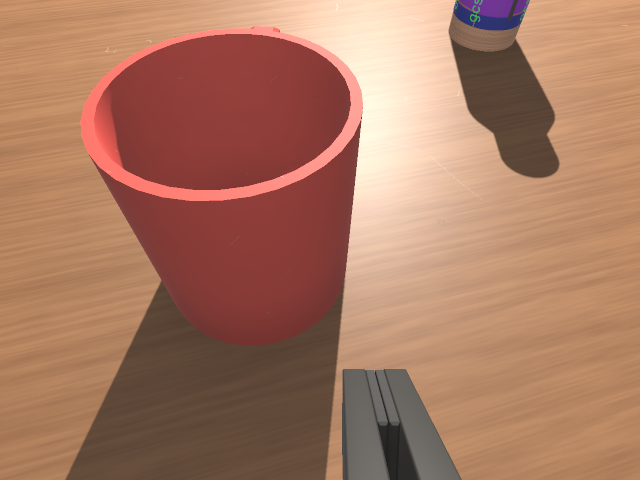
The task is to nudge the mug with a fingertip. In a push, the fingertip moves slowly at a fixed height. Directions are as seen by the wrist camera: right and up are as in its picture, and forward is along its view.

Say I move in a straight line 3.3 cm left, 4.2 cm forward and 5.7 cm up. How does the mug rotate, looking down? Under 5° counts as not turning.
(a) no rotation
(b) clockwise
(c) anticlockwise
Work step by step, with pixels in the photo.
The push goes from [373, 403] to [260, 187].
In the photo, it goes mostly up.
The center of mass is at [250, 198]. Projected to the push's height, it's at [243, 160].
The push's line passes through the center of mass.
Pushing up, through the center of mass, slides it with almost no turn.
Answer: a
